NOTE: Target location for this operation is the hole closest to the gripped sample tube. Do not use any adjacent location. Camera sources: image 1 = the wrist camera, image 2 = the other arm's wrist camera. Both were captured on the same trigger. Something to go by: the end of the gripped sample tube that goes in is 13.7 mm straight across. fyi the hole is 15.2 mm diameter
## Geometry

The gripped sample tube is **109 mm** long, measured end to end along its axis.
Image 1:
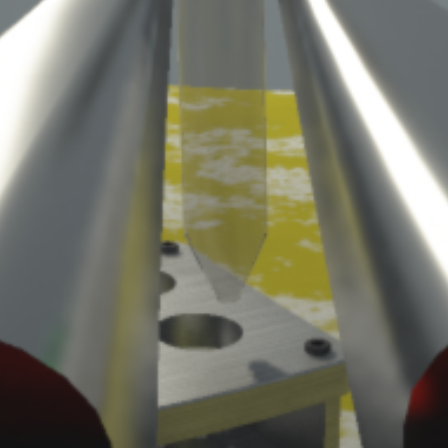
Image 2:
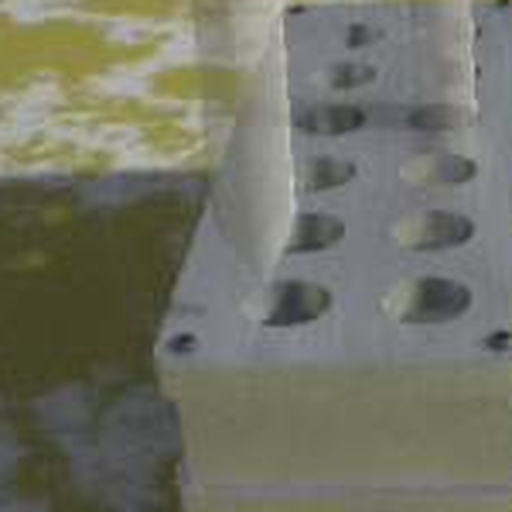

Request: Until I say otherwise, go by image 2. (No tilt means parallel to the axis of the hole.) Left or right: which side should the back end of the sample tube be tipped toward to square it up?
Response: Left
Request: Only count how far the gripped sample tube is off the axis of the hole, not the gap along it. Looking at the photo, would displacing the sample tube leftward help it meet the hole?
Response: No
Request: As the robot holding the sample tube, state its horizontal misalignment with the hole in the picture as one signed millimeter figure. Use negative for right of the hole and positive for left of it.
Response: +4.4 mm
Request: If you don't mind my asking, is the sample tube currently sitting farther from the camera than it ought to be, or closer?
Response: closer
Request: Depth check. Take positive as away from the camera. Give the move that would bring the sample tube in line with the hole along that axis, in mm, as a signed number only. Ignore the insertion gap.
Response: +2.8
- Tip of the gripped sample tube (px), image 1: (228, 299)
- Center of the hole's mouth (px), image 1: (197, 331)
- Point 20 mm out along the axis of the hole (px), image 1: (197, 224)
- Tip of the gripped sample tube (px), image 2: (259, 279)
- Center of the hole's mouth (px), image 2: (287, 302)
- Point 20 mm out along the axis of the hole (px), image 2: (275, 200)
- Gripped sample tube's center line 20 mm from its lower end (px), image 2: (250, 172)
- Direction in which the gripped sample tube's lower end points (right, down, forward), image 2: [0.05, 0.85, 0.53]
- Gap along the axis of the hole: 6.9 mm
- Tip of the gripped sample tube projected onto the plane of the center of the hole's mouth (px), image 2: (263, 314)
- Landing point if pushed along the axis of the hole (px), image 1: (227, 335)
